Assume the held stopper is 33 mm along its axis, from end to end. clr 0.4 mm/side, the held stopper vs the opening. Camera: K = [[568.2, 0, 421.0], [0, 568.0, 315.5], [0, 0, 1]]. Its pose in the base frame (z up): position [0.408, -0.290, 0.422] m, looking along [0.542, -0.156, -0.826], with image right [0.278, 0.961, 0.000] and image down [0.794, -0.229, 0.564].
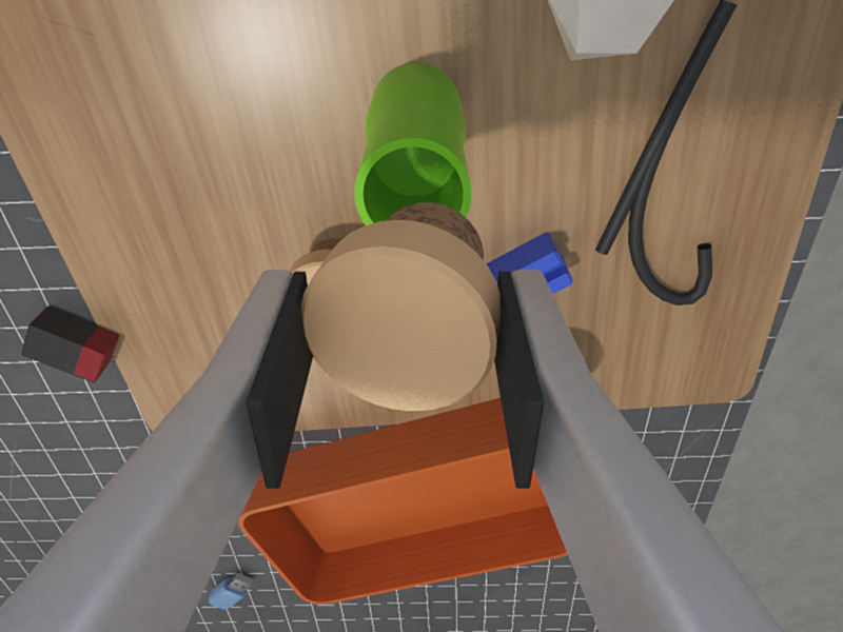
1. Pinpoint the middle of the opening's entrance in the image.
(413, 196)

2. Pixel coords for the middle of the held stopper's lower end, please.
(430, 252)

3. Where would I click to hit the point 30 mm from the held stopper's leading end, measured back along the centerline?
(398, 330)

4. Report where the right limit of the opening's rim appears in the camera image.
(463, 196)

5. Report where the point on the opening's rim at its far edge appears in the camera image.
(413, 241)

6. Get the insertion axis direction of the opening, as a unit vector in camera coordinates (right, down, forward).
[0.00, -0.56, 0.83]

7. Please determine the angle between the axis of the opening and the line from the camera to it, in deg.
22°

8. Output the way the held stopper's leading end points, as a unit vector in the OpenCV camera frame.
[0.20, -0.56, 0.81]

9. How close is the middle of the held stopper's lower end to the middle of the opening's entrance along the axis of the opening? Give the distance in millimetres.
27.6 mm

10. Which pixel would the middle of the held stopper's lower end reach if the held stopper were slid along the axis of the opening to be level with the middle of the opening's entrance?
(429, 202)

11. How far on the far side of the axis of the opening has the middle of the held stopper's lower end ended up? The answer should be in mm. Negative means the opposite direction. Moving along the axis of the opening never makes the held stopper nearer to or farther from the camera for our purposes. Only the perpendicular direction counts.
1.7

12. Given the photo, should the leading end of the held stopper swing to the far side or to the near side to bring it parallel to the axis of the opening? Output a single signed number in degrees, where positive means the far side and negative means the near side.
0

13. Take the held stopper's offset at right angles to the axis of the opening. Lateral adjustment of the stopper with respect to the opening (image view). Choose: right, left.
Left

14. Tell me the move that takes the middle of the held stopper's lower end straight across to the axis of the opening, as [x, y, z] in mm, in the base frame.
[-2.8, -3.5, 0.0]

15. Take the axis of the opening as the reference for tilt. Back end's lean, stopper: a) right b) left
b

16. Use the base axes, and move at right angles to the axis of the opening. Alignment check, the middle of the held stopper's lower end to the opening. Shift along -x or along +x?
-x

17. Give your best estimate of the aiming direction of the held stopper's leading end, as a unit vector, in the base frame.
[0.05, 0.20, -0.98]

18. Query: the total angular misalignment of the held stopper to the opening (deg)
12°
